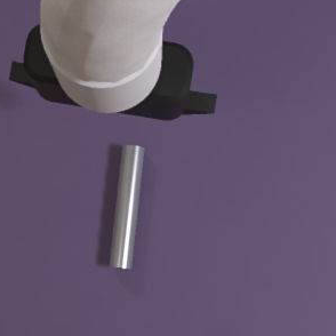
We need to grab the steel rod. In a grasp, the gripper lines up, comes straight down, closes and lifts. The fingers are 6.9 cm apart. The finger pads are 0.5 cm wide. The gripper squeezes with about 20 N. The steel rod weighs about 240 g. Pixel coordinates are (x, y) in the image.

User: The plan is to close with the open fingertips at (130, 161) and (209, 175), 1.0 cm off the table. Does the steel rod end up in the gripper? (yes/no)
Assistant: no
